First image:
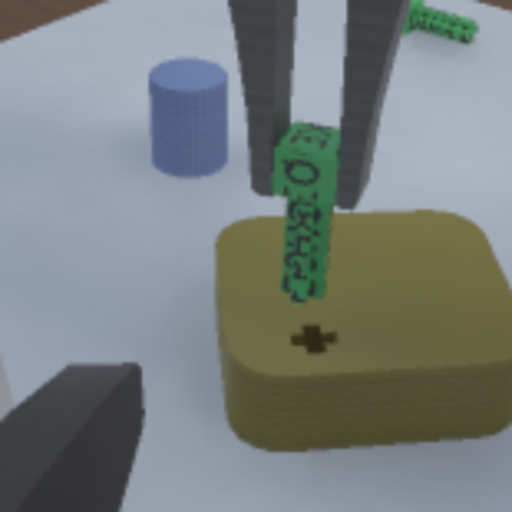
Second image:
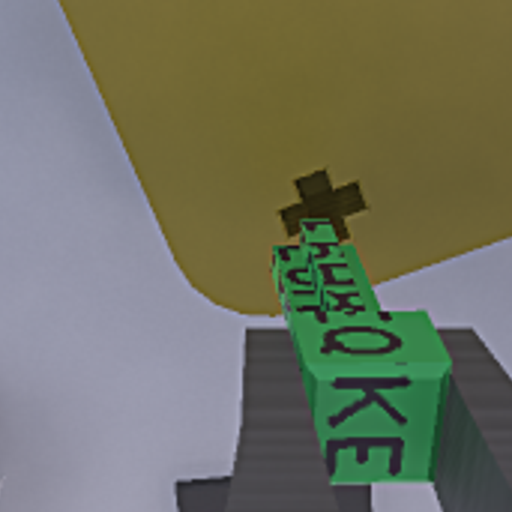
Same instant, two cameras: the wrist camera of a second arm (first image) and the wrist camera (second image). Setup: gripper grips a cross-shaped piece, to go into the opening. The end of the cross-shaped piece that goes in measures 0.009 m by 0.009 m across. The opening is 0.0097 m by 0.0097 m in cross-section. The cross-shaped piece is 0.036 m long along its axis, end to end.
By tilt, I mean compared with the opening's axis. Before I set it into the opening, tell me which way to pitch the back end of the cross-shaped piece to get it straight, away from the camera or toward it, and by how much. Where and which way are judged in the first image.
Toward the camera by 2°
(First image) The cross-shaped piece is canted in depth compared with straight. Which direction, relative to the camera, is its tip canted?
Toward the camera
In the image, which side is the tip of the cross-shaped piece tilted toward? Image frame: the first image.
Left
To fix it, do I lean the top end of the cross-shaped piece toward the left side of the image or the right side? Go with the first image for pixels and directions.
Left side
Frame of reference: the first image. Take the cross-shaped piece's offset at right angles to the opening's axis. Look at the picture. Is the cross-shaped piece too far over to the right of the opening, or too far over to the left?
left
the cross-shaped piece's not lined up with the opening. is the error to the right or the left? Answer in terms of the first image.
to the left
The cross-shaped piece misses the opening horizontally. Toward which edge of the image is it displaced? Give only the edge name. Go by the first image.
left
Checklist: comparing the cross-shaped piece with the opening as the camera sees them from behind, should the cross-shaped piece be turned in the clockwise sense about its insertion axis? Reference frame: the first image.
No
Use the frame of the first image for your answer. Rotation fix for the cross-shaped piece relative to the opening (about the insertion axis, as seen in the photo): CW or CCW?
CCW
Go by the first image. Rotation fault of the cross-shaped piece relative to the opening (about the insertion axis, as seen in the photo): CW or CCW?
CW
